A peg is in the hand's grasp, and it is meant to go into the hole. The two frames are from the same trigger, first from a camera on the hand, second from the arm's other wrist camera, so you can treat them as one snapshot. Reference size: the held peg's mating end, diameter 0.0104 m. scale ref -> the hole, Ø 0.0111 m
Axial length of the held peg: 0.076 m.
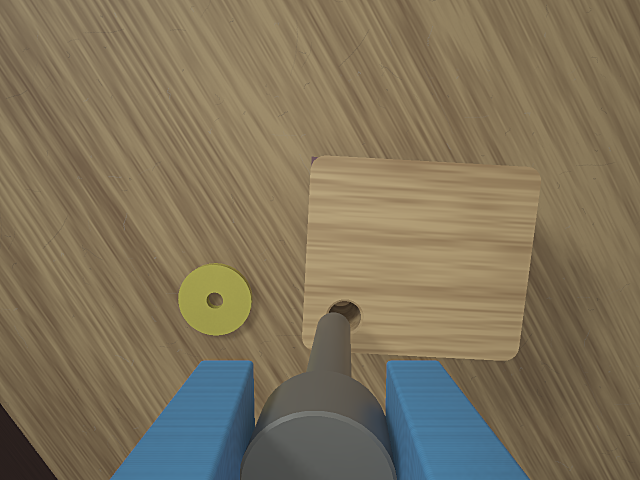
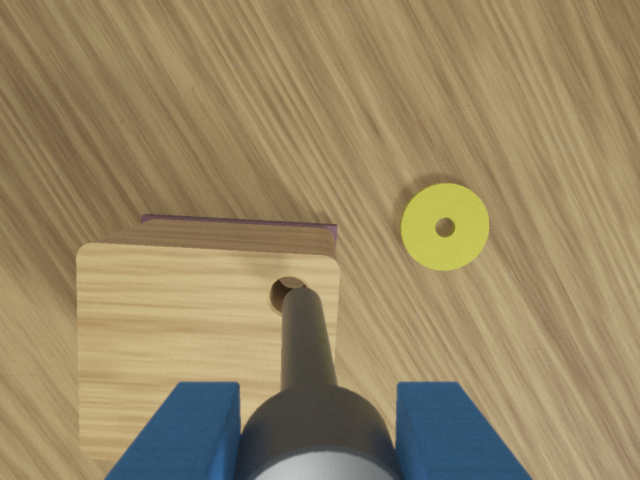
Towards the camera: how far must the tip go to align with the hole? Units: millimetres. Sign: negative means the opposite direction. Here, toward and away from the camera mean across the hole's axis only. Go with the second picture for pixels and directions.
-1
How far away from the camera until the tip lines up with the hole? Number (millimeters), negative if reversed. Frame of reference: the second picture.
1
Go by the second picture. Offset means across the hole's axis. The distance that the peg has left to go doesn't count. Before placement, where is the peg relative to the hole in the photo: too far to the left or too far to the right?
It's too far to the right.
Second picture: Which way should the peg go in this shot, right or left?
It should go left.
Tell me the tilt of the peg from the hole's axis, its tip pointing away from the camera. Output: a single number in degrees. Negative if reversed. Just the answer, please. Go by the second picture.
-3
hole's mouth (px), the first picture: [344, 317]
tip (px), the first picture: [333, 328]
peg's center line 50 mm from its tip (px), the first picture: [325, 402]
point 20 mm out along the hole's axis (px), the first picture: [348, 340]
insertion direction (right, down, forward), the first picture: [0.00, -0.16, 0.99]
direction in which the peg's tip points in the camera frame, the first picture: [0.06, -0.09, 0.99]
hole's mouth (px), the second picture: [288, 296]
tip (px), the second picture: [302, 306]
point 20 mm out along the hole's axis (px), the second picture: [284, 318]
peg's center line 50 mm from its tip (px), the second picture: [311, 410]
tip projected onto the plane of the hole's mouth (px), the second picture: [303, 295]
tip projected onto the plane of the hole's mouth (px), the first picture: [332, 318]
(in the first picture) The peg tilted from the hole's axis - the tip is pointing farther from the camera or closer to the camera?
farther
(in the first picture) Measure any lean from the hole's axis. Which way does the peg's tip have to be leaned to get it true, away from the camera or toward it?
Toward
